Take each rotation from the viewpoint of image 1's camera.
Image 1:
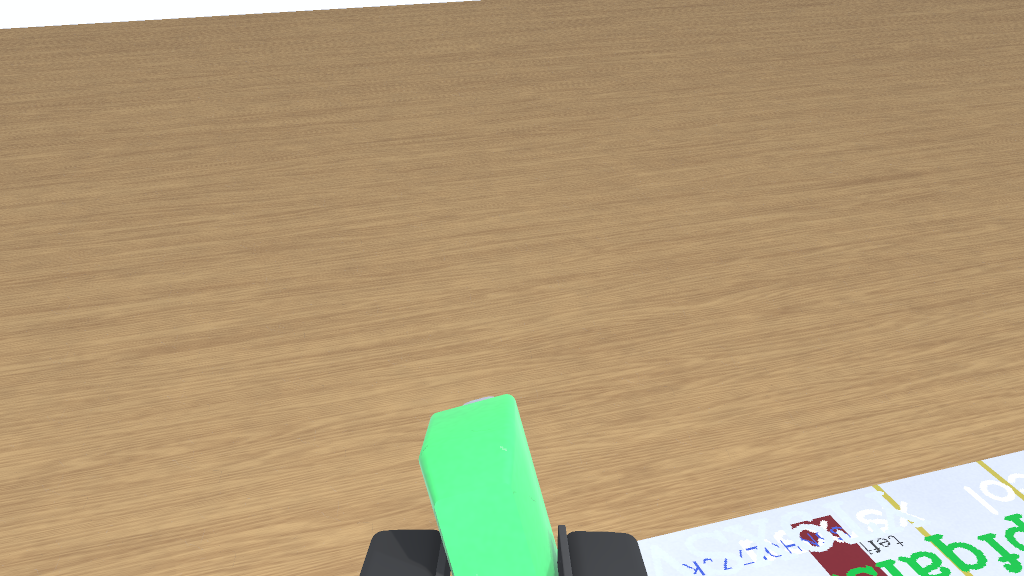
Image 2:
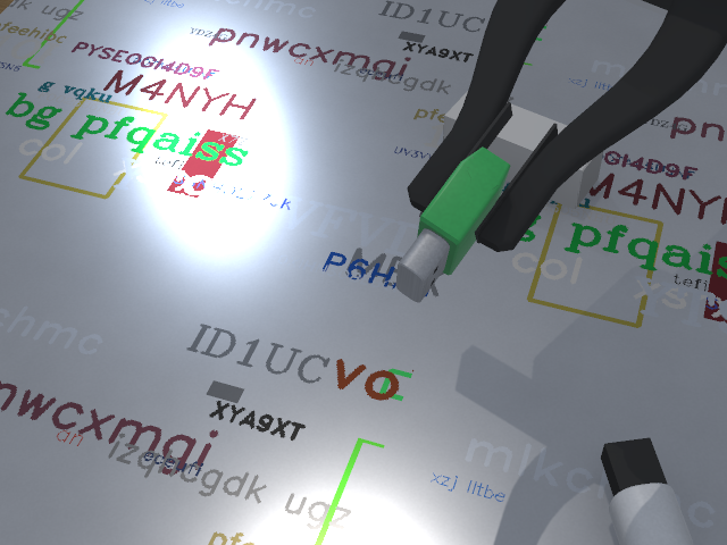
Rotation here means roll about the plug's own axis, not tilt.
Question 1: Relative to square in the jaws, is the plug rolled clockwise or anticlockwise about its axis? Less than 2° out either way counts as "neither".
Anticlockwise
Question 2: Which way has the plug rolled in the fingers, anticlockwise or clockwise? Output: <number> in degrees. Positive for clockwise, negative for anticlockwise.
-16
